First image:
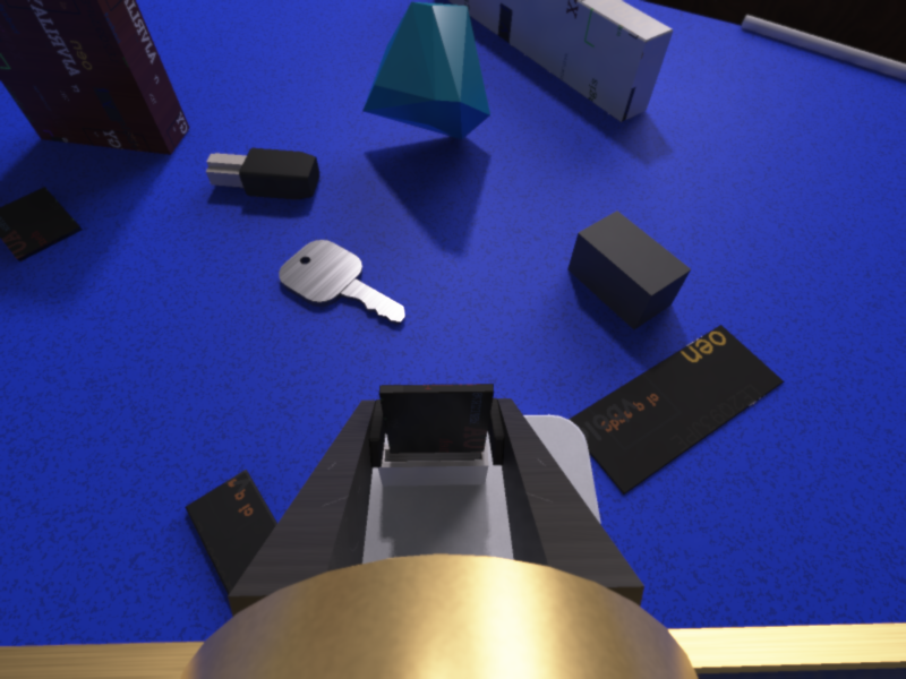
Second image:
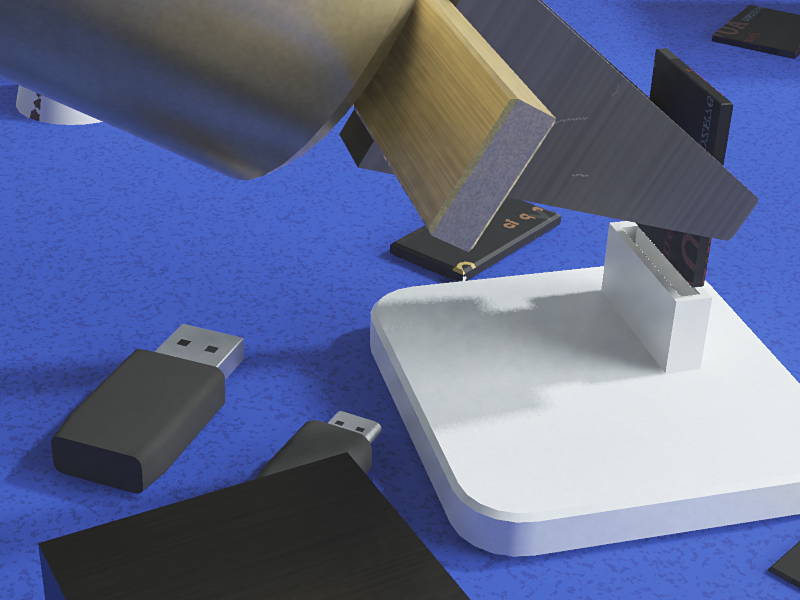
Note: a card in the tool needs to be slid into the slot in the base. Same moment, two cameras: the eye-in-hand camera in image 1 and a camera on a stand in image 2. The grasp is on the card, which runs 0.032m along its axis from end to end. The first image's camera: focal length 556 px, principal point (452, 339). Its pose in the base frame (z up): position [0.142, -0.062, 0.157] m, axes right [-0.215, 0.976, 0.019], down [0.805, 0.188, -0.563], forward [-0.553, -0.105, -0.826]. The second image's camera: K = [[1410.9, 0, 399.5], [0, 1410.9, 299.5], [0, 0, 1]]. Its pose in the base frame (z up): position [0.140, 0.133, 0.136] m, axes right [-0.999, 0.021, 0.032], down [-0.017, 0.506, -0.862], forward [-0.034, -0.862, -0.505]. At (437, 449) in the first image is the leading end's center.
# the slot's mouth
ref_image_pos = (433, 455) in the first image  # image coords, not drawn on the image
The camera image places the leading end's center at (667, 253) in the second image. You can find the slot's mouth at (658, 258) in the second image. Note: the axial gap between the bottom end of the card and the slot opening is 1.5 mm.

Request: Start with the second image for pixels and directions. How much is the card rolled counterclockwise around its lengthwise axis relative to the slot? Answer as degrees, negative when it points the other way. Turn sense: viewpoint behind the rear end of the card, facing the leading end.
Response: 0
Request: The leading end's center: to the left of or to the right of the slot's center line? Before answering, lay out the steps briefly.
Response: Leading end at (667, 253), slot at (658, 258)
Gap along the axis ≈ 1.5 mm
Pushed straight in, it lands at (665, 260)
Its miss has a component of 7.6 px right
Scale that way ≈ 5.99 px/mm
Offset = 7.6 / 5.99 = 1.3 mm
Answer: right
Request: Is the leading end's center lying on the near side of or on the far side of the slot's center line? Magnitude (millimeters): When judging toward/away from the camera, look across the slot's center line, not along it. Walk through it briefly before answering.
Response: The second image: leading end at (667, 253), slot at (658, 258)
The first image: leading end at (437, 449), slot at (433, 455)
Let g be the gap along the axis, d the offset away from the second image's camera, and s the offset to the right in the second image
s ≈ 1.3 mm
In the second image it looks 1.1 mm out along the axis: 0.88 g + 0.47 d = 1.1
In the first image it looks 1.0 mm across the axis (right is positive): -0.87 d + 0.48 s = 1.0
Solving: g = 1.5 mm, d = -0.4 mm
Answer: 0.4 mm to the near side
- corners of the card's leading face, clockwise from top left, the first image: (390, 446), (483, 444), (484, 452), (390, 453)
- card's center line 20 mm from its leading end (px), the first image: (436, 414)
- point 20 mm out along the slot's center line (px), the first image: (432, 420)
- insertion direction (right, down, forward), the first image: [-0.02, 0.56, 0.83]
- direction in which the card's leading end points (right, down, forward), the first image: [-0.02, 0.56, 0.83]
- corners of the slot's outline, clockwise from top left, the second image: (621, 226), (637, 224), (698, 293), (681, 295)
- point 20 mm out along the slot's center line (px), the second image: (673, 150)
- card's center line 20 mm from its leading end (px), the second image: (682, 144)
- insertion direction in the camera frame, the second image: [-0.03, 0.86, 0.51]
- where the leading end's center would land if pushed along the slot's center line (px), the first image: (437, 451)
